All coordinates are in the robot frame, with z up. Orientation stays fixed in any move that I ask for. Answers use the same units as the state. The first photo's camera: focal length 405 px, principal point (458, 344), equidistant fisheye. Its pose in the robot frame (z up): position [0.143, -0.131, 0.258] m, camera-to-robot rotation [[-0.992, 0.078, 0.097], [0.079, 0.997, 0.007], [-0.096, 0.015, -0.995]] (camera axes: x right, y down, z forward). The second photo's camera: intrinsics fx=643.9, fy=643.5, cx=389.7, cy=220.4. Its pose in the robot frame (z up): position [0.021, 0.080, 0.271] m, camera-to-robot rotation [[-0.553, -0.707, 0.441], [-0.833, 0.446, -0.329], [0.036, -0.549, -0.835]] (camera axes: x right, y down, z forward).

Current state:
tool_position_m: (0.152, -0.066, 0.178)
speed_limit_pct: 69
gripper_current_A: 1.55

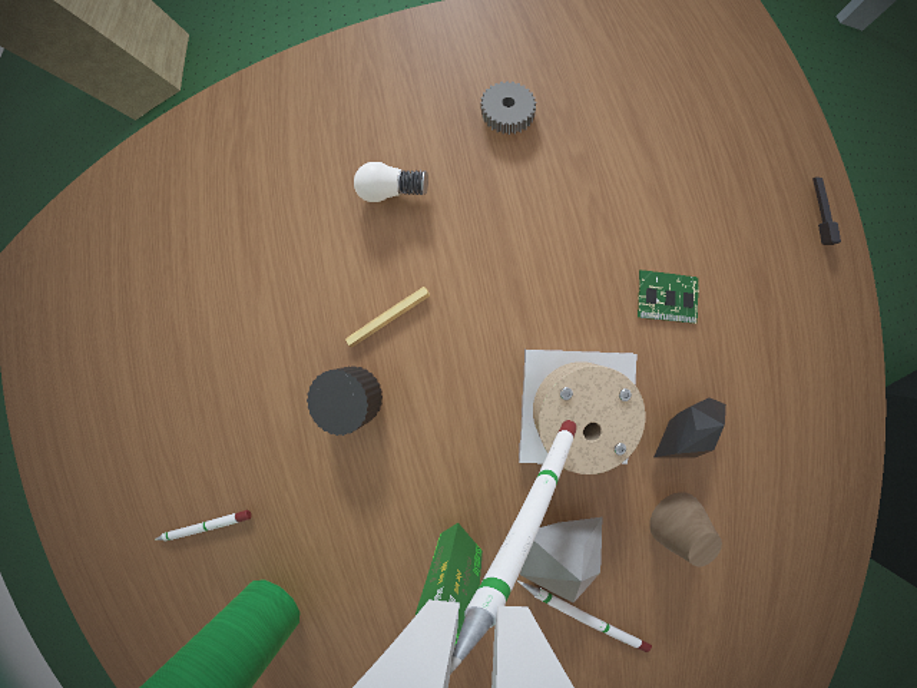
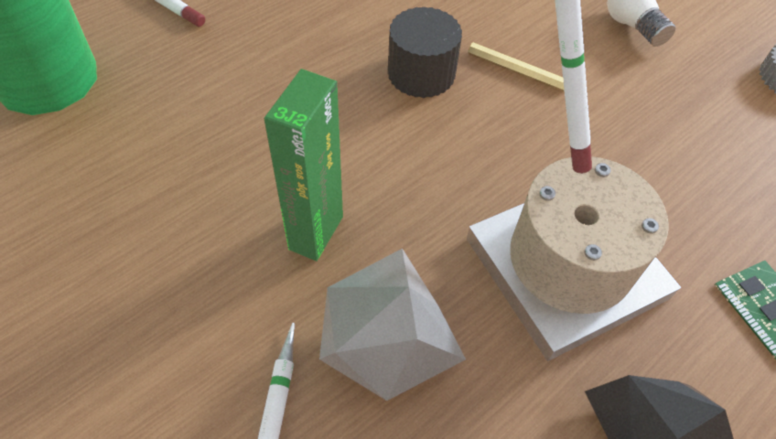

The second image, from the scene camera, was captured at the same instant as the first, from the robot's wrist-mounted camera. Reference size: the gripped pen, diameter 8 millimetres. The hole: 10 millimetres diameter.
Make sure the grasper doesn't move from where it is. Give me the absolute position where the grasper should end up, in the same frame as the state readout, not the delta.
(0.152, -0.066, 0.178)
